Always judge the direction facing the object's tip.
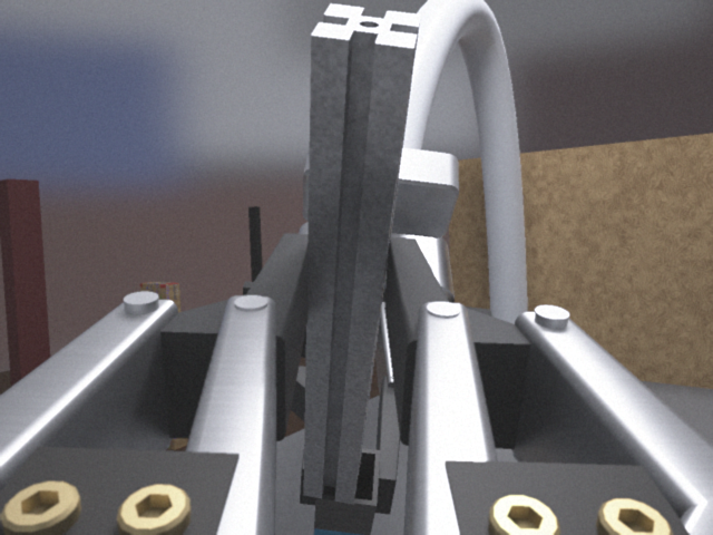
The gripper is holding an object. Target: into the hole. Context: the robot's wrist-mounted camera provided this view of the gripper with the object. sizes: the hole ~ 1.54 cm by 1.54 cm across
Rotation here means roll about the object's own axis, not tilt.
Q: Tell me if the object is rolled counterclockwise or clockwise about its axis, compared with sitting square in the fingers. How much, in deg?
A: counterclockwise, 8°
